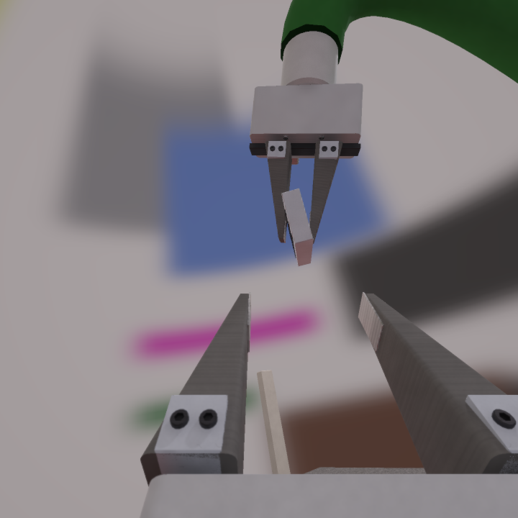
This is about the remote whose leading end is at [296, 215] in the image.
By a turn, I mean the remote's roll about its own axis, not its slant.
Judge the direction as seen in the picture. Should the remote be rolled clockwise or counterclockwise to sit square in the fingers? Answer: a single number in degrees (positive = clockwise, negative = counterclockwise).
+18
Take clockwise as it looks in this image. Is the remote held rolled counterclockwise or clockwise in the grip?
counterclockwise
